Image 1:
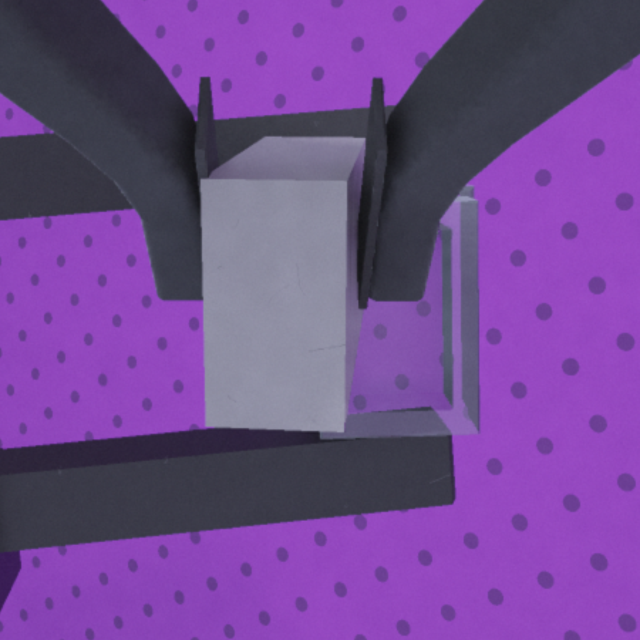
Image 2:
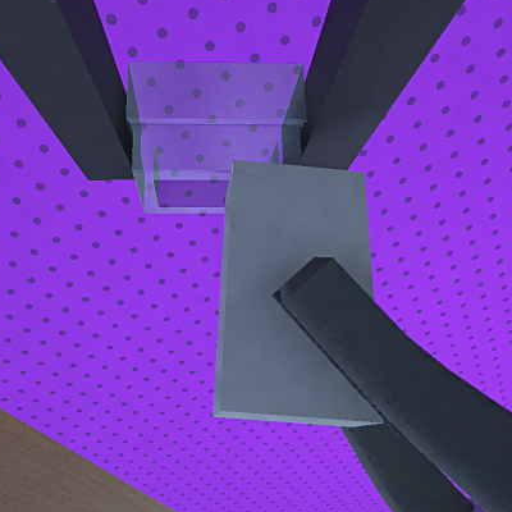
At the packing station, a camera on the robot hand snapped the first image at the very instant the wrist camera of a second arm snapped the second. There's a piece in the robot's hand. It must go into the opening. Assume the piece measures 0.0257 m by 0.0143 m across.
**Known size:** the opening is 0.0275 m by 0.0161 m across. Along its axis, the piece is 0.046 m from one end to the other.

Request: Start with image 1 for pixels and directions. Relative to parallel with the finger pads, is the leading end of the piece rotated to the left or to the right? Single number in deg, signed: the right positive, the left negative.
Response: 6
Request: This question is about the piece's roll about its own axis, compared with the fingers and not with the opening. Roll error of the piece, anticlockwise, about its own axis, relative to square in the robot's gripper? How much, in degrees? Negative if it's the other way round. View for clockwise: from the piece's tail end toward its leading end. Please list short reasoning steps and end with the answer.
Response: Across its leading end, its midline runs from (265, 225) to (364, 227)
Square in the fingers, that would run from (265, 225) to (364, 227)
So it's rolled about 0°
Final answer: 0
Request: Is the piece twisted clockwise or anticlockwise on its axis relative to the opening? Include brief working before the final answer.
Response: Across its leading end, its midline runs from (265, 225) to (364, 227)
Matched to the opening, that would run from (265, 226) to (364, 225)
So it's rolled about 2° clockwise
Final answer: Clockwise
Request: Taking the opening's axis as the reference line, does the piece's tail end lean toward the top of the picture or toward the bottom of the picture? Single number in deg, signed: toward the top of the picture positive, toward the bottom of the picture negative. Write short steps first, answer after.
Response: Leading end at (314, 226)
30 mm back along its center line: (291, 272)
If it were straight, that would be at (320, 250)
The difference has a component of 21.7 px toward the bottom of the picture
At about 8.62 px/mm, that's 21.7 / 8.62 = 2.5 mm
Its tail end leans asin(2.5 / 30) = 5° that way, so its leading end points toward the top of the picture
Final answer: -5
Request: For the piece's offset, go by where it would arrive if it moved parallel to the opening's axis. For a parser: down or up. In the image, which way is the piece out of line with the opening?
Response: up
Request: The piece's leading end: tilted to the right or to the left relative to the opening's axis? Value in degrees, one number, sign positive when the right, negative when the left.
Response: 6
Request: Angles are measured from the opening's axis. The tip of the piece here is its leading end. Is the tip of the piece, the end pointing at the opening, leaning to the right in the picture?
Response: Yes
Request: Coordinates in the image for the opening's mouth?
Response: (398, 322)
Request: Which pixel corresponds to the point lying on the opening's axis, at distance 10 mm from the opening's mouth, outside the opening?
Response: (406, 336)
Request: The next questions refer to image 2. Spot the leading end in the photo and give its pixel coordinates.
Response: (290, 184)
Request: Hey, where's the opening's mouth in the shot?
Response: (215, 194)
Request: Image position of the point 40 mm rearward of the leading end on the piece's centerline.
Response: (291, 383)
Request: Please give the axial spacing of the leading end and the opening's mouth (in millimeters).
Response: 2.9 mm
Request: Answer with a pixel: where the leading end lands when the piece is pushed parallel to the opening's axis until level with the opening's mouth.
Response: (289, 171)
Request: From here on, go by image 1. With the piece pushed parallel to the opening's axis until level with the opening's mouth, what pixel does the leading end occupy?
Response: (314, 224)
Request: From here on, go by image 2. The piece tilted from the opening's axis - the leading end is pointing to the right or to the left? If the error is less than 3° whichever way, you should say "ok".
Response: Right
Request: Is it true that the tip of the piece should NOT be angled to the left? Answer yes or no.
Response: no
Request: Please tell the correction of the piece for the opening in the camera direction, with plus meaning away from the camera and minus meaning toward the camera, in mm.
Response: +10.0 mm
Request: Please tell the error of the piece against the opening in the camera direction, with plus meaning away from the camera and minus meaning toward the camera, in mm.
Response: -10.0 mm
